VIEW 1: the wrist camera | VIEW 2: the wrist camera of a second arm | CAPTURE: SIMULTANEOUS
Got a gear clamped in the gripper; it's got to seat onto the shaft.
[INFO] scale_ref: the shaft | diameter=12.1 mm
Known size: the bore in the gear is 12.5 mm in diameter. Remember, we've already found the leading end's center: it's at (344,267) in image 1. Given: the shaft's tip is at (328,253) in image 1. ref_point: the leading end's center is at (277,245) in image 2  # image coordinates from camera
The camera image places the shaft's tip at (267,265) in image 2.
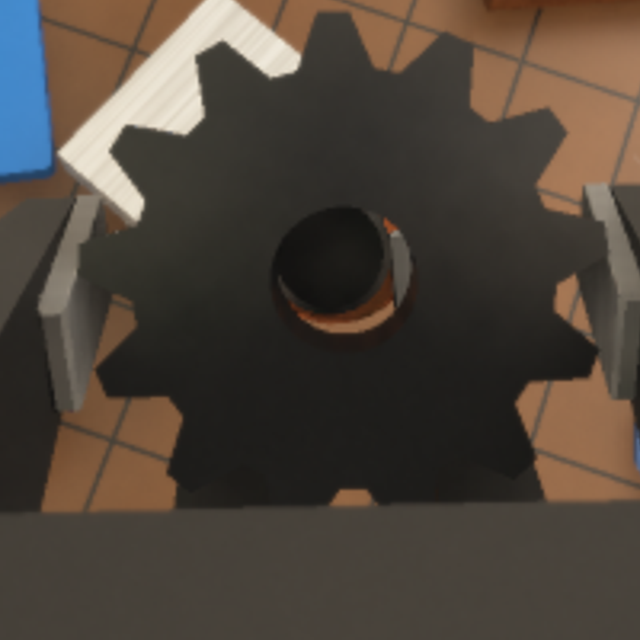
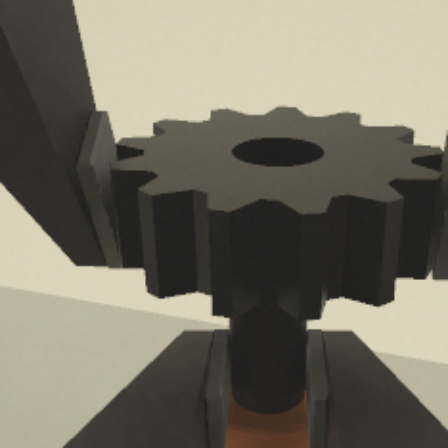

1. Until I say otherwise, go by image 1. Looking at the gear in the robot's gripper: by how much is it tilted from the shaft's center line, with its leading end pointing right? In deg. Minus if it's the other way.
-0.5

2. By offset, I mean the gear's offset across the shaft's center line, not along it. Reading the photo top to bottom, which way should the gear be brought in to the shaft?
Toward the top
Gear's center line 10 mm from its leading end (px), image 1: (344,277)
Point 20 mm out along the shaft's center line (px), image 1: (323,273)
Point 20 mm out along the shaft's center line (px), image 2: (266,128)
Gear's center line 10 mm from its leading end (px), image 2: (277,178)
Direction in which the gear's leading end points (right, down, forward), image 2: [-0.01, 0.83, 0.55]
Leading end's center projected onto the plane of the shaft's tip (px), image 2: (277,268)
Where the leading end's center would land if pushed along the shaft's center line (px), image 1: (344,264)
